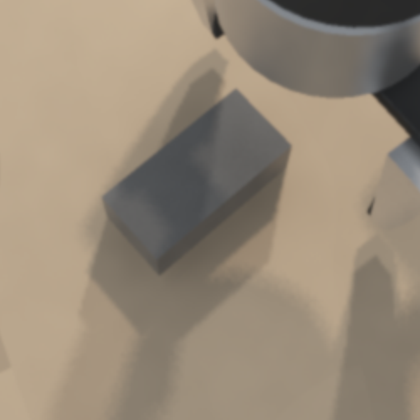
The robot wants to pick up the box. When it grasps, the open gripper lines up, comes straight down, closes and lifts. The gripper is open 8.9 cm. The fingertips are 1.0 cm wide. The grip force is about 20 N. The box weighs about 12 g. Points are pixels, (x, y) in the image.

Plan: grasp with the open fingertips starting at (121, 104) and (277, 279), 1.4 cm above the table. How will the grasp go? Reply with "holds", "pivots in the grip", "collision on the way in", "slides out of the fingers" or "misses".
holds
